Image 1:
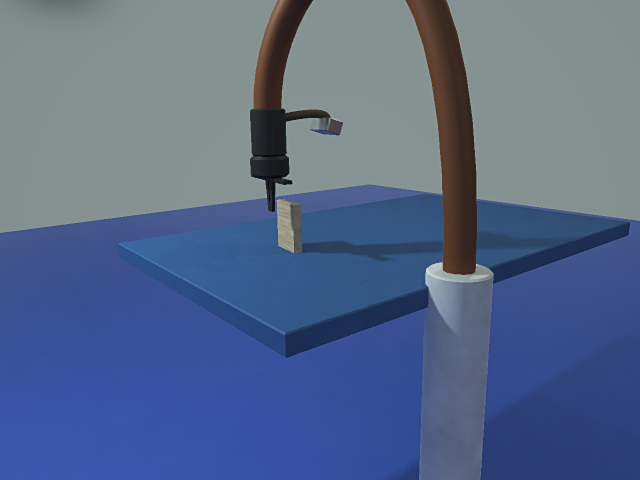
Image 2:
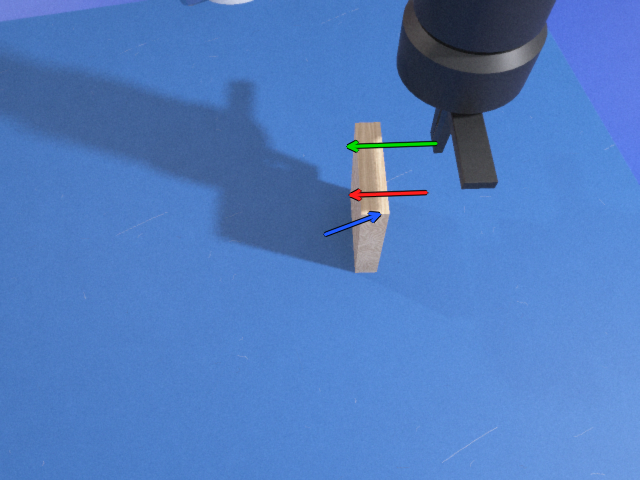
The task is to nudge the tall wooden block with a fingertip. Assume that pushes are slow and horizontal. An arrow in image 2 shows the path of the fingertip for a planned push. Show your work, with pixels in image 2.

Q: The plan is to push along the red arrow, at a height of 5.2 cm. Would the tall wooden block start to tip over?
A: Center of mass: (366, 203)
Path: (426, 192) to (351, 195)
The push is 5.2 cm up, and the edge of the base is 0.8 cm past the center of mass.
Tipping takes table friction over about 0.2, and most tables have more.
Answer: Yes.
